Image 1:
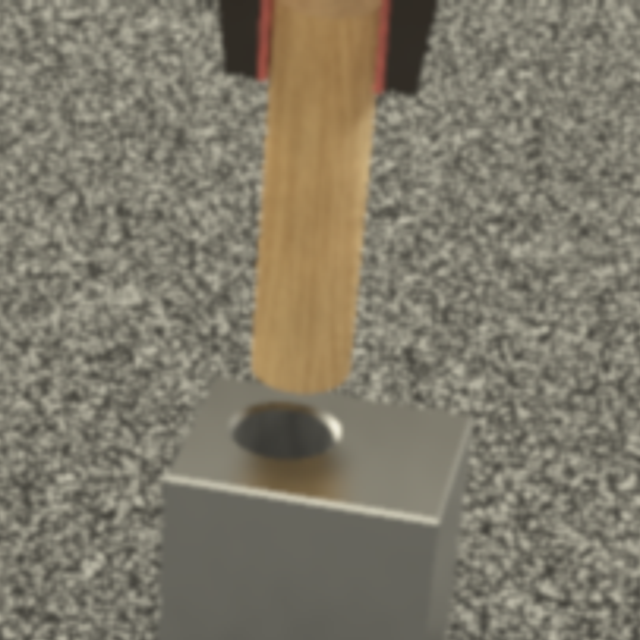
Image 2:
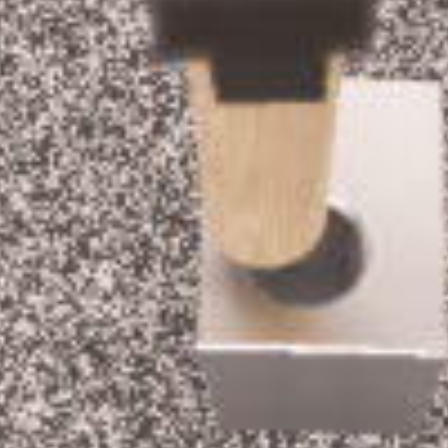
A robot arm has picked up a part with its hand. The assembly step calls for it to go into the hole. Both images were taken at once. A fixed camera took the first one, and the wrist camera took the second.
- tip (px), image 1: [300, 366]
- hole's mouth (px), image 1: [284, 430]
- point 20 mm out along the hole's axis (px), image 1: [289, 348]
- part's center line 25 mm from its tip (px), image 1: [308, 263]
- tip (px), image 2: [265, 212]
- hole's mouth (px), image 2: [304, 248]
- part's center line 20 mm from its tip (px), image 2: [265, 158]
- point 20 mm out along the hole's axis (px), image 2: [303, 201]
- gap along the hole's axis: 12.1 mm
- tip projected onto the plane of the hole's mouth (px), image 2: [267, 240]
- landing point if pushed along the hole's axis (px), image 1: [297, 415]
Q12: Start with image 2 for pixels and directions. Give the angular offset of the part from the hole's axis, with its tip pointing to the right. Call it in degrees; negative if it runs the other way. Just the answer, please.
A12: -2
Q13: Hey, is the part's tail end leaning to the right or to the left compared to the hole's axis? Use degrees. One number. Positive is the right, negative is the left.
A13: +2
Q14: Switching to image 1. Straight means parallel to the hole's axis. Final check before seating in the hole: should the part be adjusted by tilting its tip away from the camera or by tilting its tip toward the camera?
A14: It should be adjusted by tilting its tip 2° toward the camera.
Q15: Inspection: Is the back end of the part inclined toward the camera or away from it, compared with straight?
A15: The back end is inclined 2° toward the camera.
